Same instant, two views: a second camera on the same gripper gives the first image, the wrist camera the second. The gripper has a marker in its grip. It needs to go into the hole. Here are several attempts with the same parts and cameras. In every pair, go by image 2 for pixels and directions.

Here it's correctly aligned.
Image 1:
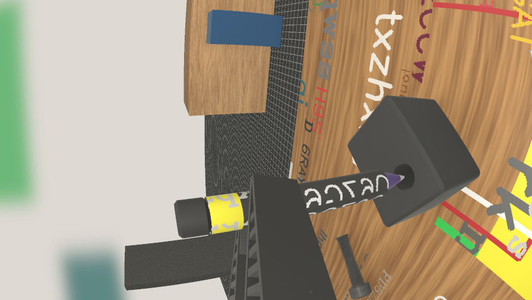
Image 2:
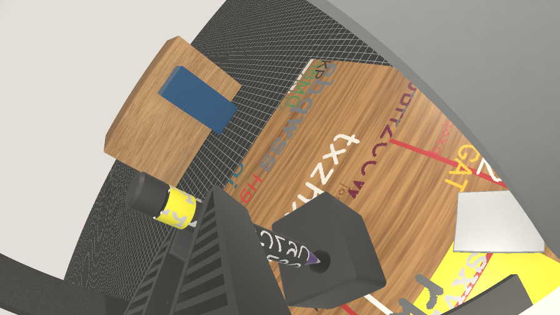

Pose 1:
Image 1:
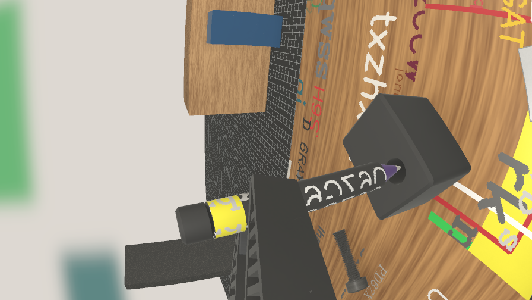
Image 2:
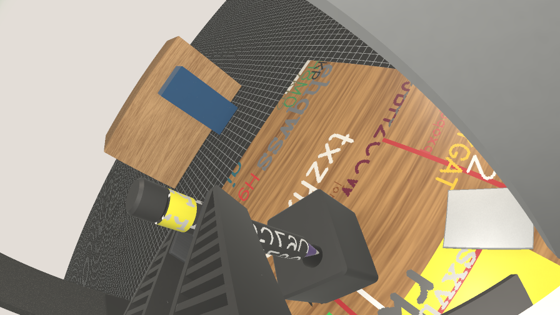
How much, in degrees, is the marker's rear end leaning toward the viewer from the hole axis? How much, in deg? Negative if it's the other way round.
+2
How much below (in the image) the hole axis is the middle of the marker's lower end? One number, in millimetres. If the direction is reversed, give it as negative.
-3
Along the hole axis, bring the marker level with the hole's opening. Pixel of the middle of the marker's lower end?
(319, 253)
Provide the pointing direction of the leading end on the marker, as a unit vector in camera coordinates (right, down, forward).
[0.63, 0.39, 0.67]
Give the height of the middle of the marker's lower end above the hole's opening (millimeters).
2

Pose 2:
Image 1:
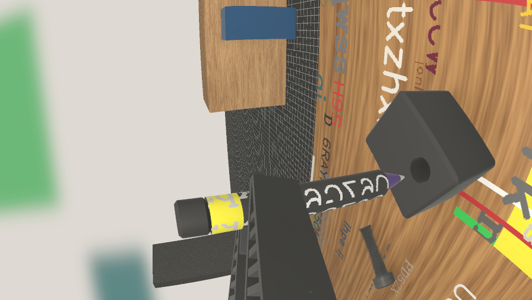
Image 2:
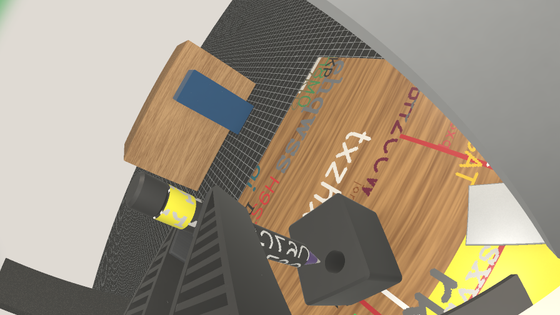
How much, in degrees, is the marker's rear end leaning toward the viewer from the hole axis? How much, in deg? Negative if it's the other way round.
+5
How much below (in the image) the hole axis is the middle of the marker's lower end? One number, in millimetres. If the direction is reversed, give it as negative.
+1
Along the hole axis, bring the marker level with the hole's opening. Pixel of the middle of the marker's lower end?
(330, 263)
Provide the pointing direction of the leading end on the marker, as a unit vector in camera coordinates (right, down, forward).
[0.64, 0.45, 0.62]
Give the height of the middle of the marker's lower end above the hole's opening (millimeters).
10

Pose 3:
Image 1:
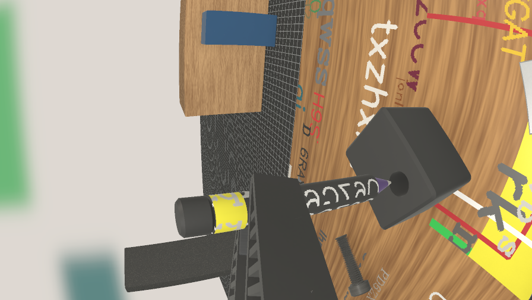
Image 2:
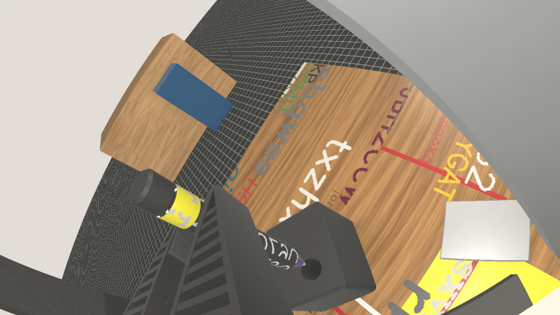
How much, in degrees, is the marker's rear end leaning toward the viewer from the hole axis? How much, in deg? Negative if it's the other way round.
+6
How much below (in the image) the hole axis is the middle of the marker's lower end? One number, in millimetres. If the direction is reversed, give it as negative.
-2
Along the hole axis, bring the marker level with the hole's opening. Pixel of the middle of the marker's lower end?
(310, 265)
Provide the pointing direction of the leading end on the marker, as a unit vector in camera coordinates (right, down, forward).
[0.54, 0.49, 0.68]
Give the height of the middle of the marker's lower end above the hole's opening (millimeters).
6

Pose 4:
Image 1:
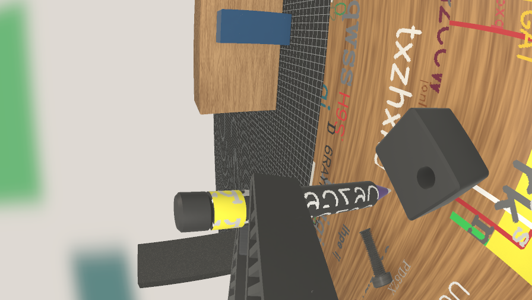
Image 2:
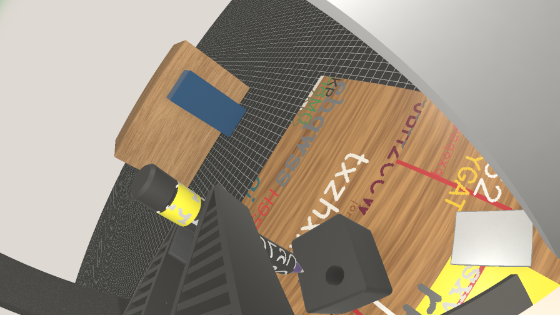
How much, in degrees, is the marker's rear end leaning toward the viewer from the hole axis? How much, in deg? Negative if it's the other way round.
+9
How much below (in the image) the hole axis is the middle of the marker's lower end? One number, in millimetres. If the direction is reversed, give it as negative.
+1
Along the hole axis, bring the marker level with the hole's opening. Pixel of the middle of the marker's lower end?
(331, 277)
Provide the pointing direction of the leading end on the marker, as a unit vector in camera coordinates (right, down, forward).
[0.52, 0.54, 0.66]
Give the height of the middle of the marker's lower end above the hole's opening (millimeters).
28

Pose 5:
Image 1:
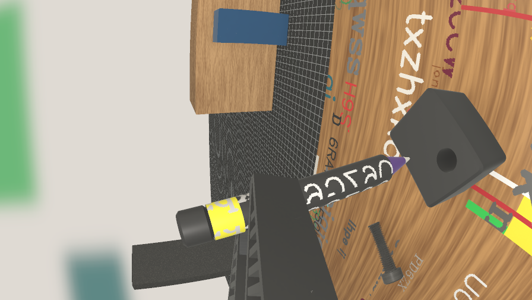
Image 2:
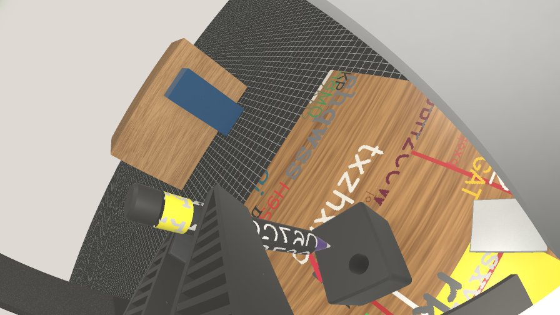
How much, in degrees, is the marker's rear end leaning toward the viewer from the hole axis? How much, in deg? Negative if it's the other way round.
-1
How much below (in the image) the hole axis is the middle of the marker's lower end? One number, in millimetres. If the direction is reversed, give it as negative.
-4
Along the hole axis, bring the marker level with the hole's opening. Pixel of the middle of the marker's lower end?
(355, 256)
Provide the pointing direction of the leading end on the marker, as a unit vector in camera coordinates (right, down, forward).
[0.71, 0.33, 0.63]
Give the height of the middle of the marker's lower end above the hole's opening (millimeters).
30
